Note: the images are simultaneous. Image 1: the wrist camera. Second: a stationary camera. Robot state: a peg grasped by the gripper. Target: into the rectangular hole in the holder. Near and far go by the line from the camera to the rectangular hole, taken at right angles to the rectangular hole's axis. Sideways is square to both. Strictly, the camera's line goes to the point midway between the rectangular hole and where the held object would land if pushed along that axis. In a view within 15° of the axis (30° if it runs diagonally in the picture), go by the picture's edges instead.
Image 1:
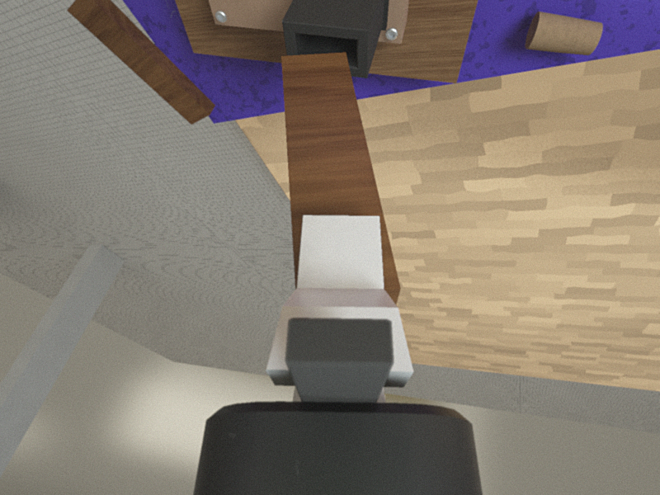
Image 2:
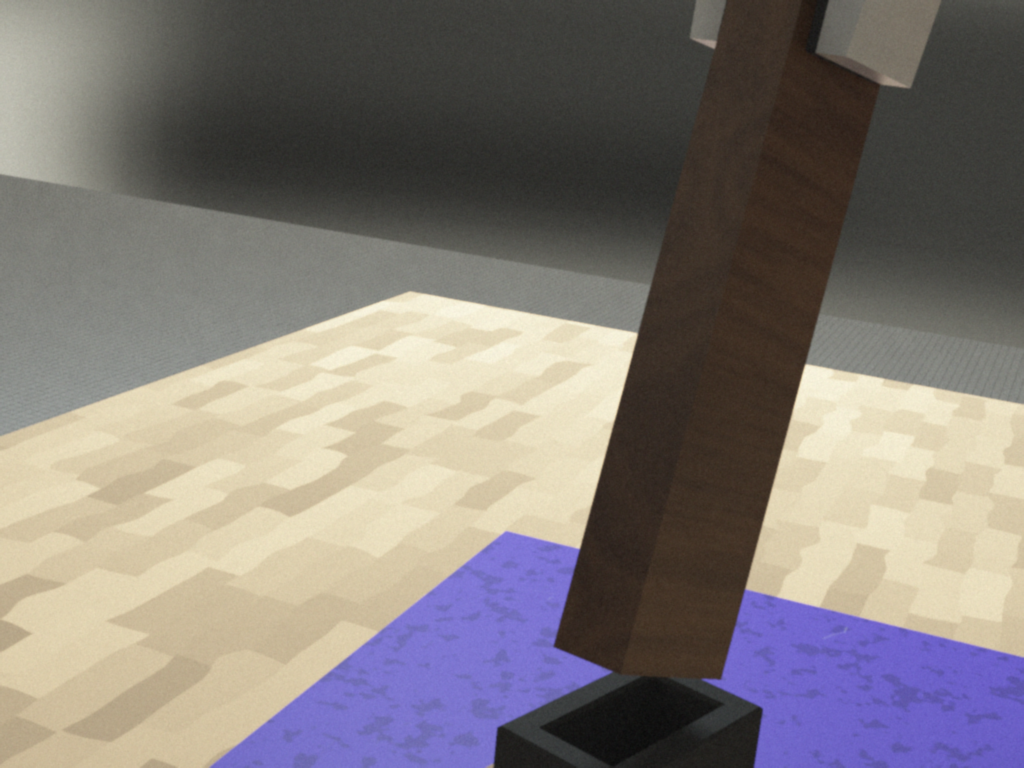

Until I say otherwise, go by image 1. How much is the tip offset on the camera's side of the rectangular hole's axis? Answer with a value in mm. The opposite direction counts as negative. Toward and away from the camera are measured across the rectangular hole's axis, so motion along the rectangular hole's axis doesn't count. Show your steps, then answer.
Image 1: tip at [314, 68], rectangular hole at [326, 51]
Image 2: tip at [639, 664], rectangular hole at [634, 715]
Let g be the gap along the axis, d the offset away from image 1's camera, and s the offset to the right in image 1
s ≈ -1.9 mm
In image 1 it looks 8.1 mm out along the axis: 0.58 g + 0.81 d + 0.01 s = 8.1
In image 2 it looks 7.5 mm out along the axis: 0.88 g - 0.4 d + 0.26 s = 7.5
Solving: g = 10.3 mm, d = 2.7 mm
So: -2.7
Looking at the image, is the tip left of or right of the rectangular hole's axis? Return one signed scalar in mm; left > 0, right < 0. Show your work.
Tip at [314, 68], rectangular hole at [326, 51]
Gap along the axis ≈ 10.3 mm
Pushed straight in, it lands at [320, 54]
Its miss has a component of 4.4 px left
Scale that way ≈ 2.32 px/mm
Offset = 4.4 / 2.32 = 1.9 mm
So: 1.9
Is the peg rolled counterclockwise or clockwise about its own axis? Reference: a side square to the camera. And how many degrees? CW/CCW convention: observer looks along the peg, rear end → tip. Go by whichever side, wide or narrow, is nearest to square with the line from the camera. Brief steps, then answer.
Across its tip, its midline runs from [282, 70] to [345, 66]
Square to the camera, that would run from [283, 72] to [345, 63]
So it's rolled about 5° clockwise
So: 5° clockwise
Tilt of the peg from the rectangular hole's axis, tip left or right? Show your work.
Tip at [314, 68]
50 mm back along its center line: [325, 145]
If it were straight, that would be at [280, 150]
The difference has a component of 39.1 px right
At about 2.79 px/mm, that's 39.1 / 2.79 = 14.0 mm
Its rear end leans asin(14.0 / 50) = 16° that way, so its tip points left
So: left
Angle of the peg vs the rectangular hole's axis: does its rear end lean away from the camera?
no
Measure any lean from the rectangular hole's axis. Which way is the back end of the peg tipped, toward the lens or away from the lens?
Toward the lens
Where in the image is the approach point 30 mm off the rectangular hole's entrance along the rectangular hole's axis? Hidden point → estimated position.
[308, 95]
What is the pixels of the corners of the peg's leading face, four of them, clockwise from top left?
[281, 56], [345, 52], [345, 79], [284, 83]
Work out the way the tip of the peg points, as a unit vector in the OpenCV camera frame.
[-0.11, -0.81, 0.58]
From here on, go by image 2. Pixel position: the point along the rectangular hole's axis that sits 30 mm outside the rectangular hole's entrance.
[657, 533]
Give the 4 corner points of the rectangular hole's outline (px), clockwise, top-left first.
[545, 727], [654, 673], [718, 704], [611, 763]
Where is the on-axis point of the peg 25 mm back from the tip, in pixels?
[683, 501]
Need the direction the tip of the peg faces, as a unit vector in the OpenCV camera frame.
[-0.26, 0.96, -0.02]
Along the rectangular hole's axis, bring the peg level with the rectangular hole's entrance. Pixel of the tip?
[631, 725]
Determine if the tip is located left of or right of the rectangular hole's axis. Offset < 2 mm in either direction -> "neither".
neither
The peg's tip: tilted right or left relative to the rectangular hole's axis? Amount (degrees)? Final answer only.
8° left
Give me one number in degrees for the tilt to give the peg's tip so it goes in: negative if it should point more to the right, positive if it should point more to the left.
-8°
